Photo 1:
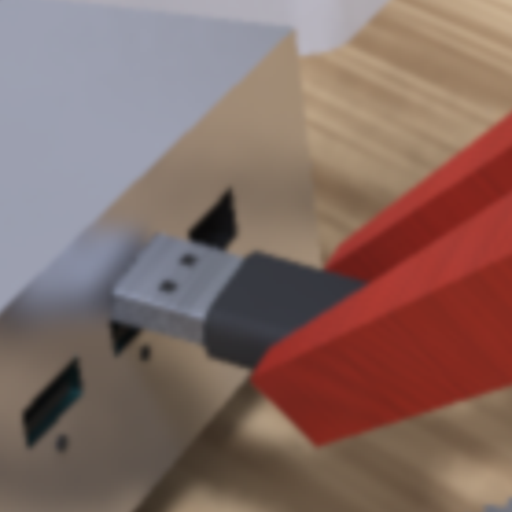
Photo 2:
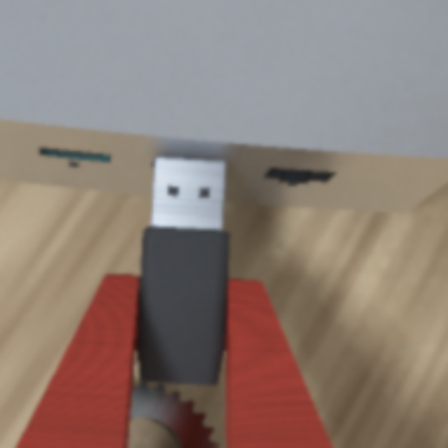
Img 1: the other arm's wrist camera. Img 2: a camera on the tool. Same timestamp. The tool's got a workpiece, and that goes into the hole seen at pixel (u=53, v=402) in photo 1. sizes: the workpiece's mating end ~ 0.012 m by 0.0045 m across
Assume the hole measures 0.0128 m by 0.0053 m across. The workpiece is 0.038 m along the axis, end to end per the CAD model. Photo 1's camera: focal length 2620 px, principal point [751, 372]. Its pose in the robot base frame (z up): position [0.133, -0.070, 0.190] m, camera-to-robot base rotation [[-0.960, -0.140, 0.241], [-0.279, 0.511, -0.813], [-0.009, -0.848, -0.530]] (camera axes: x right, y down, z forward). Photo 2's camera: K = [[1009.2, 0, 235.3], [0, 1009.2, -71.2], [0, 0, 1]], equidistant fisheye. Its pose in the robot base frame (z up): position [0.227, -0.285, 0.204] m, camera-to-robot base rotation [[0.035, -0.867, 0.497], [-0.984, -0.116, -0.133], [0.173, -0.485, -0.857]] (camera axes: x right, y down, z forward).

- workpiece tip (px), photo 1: [133, 275]
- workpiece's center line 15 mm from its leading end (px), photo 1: [253, 309]
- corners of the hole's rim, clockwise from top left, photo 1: [77, 353], [84, 392], [28, 452], [20, 412]
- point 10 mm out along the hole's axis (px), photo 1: [134, 415]
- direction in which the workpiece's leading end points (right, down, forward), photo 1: [-0.95, -0.27, 0.14]
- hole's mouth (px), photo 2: [74, 155]
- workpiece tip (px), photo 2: [190, 160]
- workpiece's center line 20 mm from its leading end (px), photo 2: [184, 276]
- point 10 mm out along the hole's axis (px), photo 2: [69, 210]
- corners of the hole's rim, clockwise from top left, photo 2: [38, 146], [112, 154], [110, 163], [38, 155]
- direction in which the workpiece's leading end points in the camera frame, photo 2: [0.05, -0.94, 0.35]
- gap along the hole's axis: 0.5 mm
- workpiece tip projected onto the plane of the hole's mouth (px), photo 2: [190, 157]
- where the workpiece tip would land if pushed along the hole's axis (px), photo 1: [129, 274]

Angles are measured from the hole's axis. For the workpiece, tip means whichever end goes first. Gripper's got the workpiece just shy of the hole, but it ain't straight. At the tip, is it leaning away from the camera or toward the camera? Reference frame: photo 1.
Toward

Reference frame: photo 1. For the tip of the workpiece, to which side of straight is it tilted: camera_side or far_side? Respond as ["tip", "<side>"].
["tip", "camera_side"]

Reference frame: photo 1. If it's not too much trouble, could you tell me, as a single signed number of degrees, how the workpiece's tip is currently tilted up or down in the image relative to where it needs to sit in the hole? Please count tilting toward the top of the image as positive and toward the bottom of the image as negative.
+7°

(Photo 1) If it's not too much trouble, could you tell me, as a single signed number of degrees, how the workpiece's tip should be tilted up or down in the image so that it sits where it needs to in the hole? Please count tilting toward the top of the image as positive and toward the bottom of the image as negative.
-7°

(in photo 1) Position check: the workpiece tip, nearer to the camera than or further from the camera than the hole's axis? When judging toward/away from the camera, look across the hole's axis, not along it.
further

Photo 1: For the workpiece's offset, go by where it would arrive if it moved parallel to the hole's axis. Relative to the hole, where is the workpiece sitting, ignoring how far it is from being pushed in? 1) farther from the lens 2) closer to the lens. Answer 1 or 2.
1

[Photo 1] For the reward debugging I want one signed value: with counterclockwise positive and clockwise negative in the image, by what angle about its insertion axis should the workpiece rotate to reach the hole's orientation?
-7°

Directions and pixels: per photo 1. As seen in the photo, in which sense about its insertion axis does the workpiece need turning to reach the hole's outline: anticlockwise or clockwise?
clockwise
